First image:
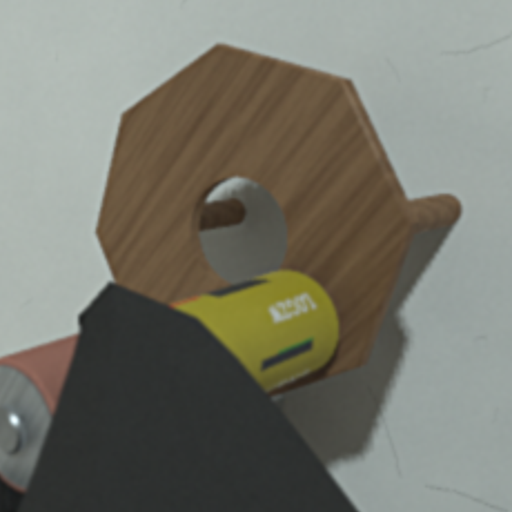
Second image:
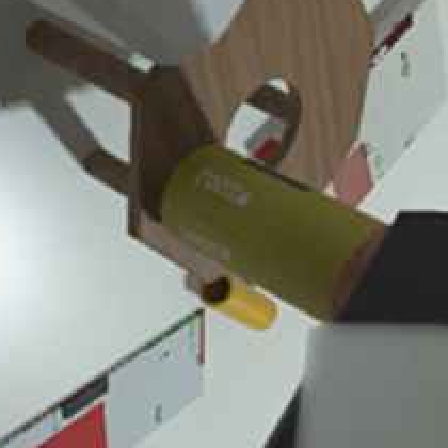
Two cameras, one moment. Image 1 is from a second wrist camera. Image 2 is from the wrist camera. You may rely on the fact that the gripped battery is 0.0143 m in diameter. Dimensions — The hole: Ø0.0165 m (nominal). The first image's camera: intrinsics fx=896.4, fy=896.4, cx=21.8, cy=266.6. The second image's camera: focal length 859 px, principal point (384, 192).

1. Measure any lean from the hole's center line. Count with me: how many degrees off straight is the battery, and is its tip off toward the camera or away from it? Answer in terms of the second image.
3 degrees, away from the camera.
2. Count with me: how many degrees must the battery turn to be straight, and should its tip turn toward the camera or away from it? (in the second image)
3 degrees, toward the camera.
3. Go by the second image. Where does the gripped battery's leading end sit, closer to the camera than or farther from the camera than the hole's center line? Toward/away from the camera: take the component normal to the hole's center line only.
closer
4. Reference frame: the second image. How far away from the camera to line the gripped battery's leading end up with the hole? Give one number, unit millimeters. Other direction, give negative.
9.3
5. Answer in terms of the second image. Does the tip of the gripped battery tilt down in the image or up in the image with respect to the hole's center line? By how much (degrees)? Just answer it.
down, 2 degrees
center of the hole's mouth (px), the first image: (236, 234)
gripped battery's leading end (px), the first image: (292, 321)
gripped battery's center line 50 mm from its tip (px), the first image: (13, 427)
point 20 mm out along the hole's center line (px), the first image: (149, 250)
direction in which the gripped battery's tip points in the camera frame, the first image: [0.76, -0.18, 0.63]
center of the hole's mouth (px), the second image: (264, 132)
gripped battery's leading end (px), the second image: (200, 193)
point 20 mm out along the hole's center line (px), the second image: (372, 187)
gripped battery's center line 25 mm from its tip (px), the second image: (342, 267)
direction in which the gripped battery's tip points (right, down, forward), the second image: [-0.80, -0.36, 0.48]
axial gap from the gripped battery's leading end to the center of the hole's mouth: 2.0 mm
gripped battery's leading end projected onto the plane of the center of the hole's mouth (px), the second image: (190, 186)
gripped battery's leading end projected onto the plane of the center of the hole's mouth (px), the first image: (300, 318)
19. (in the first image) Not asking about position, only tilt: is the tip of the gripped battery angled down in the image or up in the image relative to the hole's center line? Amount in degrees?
up, 2 degrees
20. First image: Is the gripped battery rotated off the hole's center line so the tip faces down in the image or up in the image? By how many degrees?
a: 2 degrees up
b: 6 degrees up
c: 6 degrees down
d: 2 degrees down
a
